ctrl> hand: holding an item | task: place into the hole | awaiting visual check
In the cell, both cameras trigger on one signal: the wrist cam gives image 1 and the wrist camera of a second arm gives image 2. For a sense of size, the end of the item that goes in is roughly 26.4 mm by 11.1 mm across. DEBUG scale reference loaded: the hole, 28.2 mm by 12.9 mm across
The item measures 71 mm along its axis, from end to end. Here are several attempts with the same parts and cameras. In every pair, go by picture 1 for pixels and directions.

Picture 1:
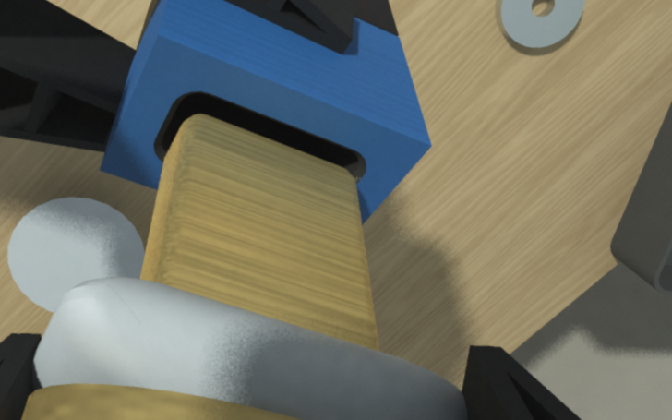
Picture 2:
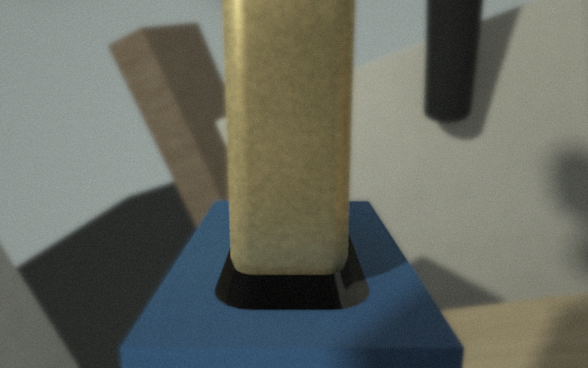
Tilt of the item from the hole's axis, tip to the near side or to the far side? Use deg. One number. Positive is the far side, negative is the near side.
0
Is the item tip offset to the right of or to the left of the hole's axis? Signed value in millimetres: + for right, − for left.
0
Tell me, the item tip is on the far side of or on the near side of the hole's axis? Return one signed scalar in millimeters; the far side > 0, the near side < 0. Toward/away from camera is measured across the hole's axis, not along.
0
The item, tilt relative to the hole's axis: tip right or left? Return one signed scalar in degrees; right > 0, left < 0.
0
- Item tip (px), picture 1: (260, 167)
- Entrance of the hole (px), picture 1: (260, 158)
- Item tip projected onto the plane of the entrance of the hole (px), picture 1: (260, 157)

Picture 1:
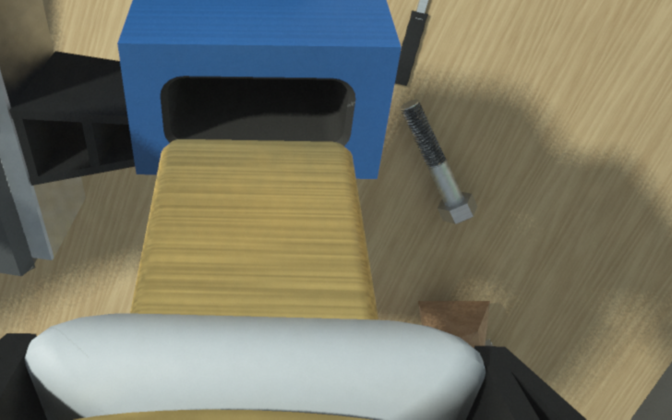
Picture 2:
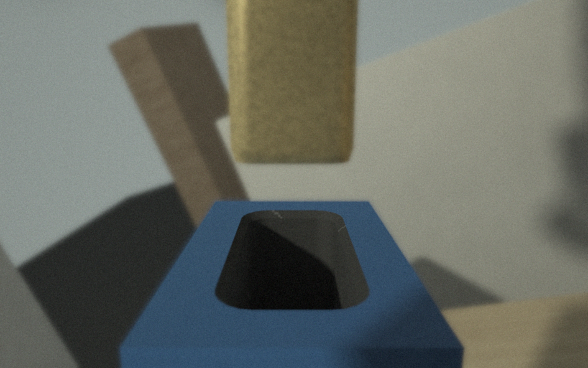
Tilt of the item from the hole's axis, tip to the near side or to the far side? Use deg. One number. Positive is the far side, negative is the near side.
0
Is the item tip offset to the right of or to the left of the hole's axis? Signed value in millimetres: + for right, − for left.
0
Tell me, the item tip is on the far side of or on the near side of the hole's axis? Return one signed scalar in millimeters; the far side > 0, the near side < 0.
0
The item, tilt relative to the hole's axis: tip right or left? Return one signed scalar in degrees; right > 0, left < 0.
0
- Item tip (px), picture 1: (256, 169)
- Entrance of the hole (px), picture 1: (257, 116)
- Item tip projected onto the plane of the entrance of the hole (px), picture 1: (257, 116)

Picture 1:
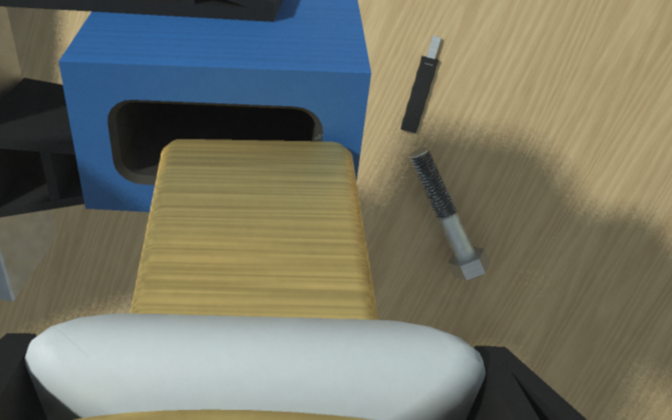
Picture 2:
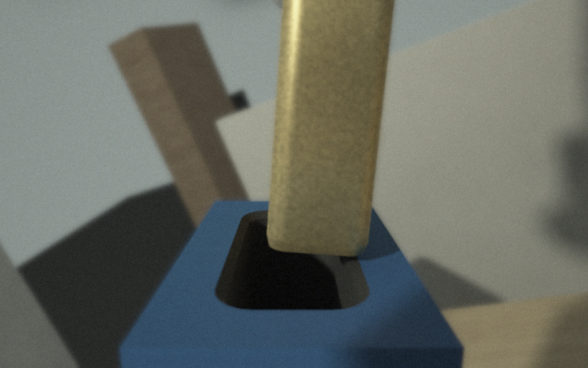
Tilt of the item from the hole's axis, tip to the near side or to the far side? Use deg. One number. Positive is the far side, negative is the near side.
-4
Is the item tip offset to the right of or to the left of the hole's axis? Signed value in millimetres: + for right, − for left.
6
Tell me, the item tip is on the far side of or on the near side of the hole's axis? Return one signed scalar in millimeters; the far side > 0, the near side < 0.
2
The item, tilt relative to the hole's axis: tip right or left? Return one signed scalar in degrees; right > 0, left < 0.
-3
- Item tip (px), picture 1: (256, 169)
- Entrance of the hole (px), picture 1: (214, 147)
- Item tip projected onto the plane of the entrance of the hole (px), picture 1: (256, 164)
